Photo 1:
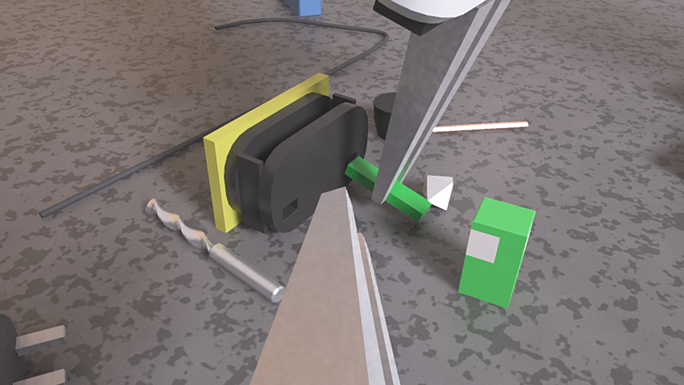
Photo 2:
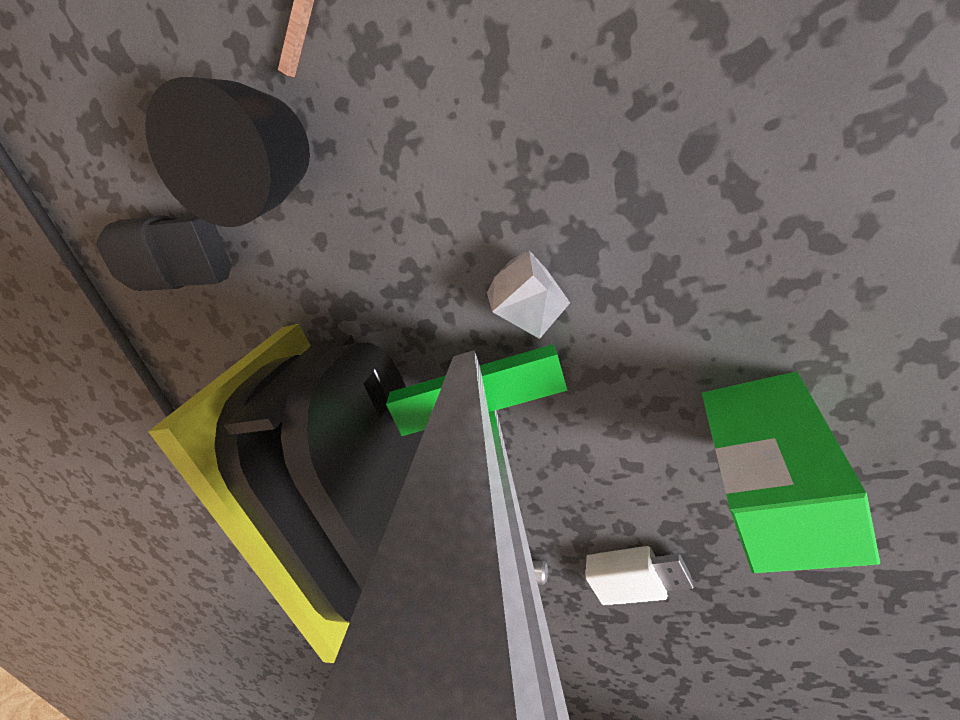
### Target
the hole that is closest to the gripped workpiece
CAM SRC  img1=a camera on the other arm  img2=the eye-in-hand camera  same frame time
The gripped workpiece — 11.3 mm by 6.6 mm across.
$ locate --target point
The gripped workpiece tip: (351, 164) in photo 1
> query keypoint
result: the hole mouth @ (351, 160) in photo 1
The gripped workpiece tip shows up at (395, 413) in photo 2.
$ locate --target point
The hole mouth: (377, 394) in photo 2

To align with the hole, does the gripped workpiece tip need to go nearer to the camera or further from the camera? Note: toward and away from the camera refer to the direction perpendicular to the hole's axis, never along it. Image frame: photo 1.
further
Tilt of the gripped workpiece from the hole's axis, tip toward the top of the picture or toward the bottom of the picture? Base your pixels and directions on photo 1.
up
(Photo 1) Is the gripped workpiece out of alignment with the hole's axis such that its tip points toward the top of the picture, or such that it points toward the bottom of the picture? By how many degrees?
up, 12°
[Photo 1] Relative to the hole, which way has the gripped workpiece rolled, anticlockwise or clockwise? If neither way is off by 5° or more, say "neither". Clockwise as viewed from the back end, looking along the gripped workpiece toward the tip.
neither
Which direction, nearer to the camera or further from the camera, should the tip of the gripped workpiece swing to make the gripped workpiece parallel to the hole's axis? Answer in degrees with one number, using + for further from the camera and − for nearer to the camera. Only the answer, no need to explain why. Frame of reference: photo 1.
9
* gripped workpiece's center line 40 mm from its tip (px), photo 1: (411, 203)
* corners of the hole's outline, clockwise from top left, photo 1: (345, 160), (357, 150), (356, 161), (345, 170)
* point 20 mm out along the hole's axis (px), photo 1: (381, 172)
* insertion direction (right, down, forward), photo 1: [-0.83, -0.34, 0.44]
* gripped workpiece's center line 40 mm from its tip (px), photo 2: (530, 375)
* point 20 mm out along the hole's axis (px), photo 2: (439, 385)
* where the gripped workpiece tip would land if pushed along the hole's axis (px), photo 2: (383, 415)
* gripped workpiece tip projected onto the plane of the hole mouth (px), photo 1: (345, 162)
